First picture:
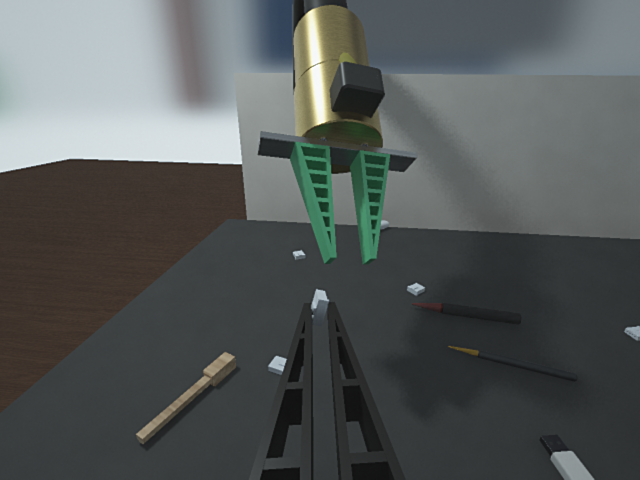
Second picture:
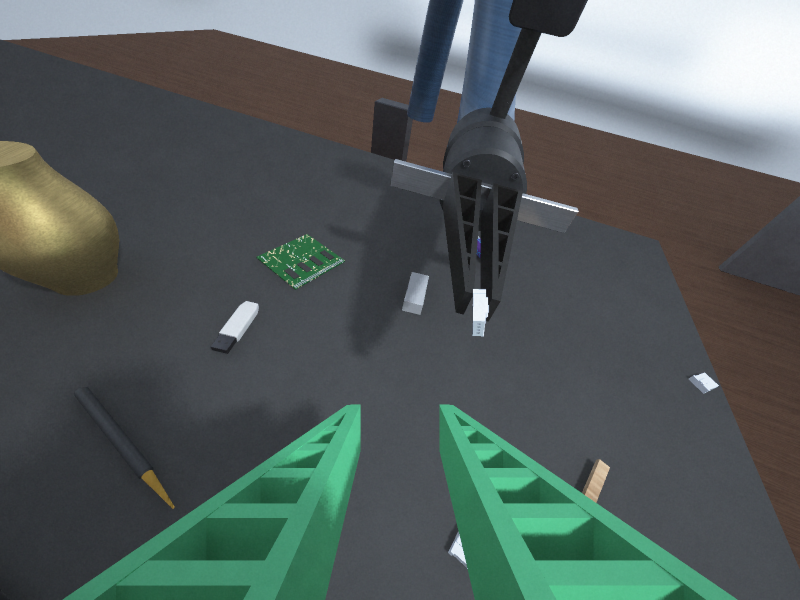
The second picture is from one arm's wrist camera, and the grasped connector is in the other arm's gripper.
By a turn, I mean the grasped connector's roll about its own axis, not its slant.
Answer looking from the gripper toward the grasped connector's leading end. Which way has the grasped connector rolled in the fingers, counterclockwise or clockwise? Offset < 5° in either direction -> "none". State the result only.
Clockwise
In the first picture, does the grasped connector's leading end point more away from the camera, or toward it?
Away
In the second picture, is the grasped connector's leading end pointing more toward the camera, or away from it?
Toward
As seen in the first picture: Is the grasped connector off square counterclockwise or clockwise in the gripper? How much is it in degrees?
Clockwise, 17°
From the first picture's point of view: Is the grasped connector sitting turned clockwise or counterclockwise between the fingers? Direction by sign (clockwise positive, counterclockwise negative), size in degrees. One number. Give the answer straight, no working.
17
